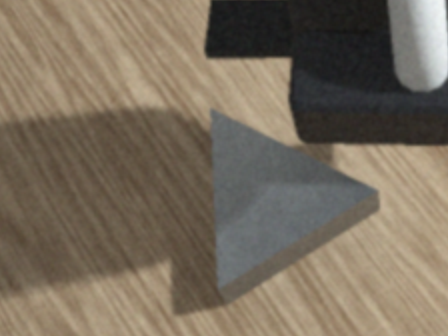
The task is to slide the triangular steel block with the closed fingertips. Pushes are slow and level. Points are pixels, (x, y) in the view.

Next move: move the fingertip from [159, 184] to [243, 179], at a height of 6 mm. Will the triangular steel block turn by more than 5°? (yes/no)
yes
